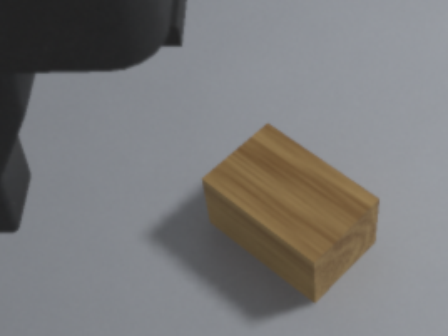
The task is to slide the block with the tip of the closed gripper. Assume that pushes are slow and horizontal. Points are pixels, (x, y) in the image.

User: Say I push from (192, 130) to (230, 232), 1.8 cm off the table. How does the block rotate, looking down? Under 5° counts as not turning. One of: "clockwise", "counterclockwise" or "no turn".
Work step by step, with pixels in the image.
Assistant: In the image, it goes mostly down.
The center of mass is at (290, 211).
The push's line passes left of the center of mass.
Pushing down, left of the center of mass, turns it counterclockwise.
Answer: counterclockwise
